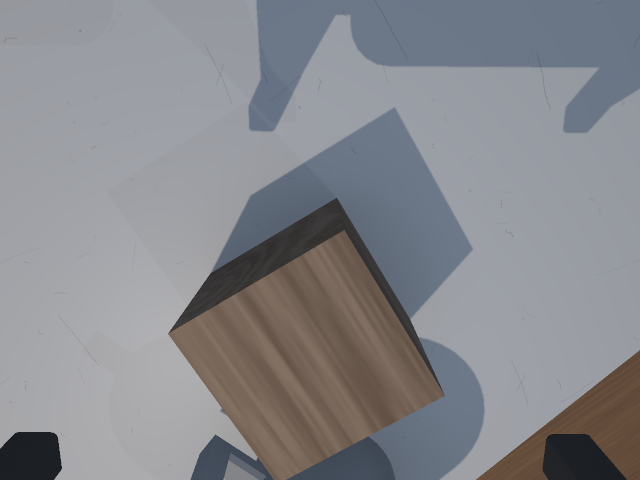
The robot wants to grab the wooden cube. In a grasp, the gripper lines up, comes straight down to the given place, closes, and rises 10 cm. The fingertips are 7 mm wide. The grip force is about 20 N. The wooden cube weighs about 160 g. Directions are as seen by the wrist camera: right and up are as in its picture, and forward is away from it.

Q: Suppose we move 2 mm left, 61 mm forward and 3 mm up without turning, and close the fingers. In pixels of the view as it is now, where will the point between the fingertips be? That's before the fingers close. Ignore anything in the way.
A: (303, 364)

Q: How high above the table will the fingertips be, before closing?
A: 59 mm

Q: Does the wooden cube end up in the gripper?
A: Yes

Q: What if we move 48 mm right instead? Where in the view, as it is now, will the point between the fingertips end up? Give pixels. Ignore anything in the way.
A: (531, 452)

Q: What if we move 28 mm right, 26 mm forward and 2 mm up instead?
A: (414, 404)

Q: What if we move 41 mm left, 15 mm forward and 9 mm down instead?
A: (132, 464)

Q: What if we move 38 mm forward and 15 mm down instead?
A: (307, 449)

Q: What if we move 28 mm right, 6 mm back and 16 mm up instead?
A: (445, 384)

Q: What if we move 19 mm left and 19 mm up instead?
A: (210, 362)
